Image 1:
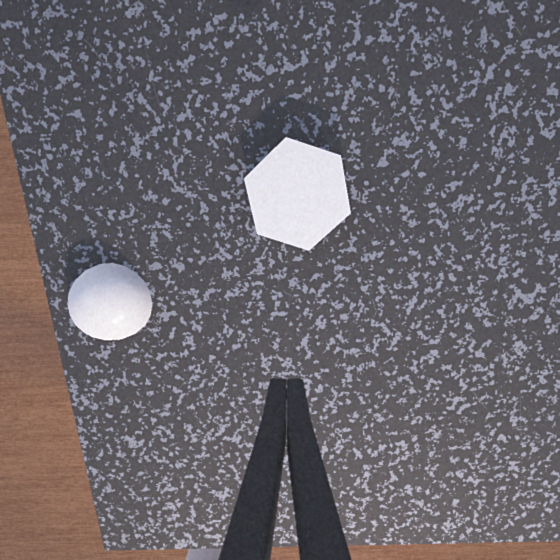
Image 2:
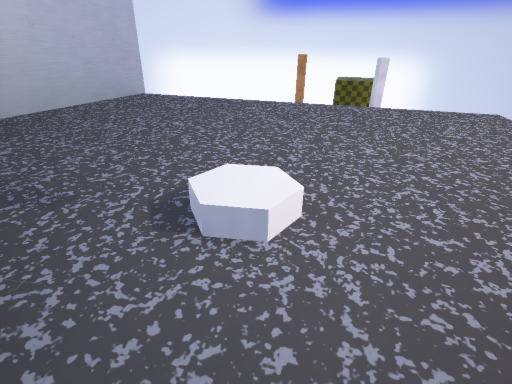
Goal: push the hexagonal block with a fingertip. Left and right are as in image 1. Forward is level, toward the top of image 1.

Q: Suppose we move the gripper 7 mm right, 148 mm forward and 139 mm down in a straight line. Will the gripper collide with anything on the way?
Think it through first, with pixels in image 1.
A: Path of the gripper's tip: [286, 392] to [296, 129]
Height above the table: 147 mm to 8 mm
After 178 mm, a finger hits the hexagonal block at [297, 162].
Answer: Yes.
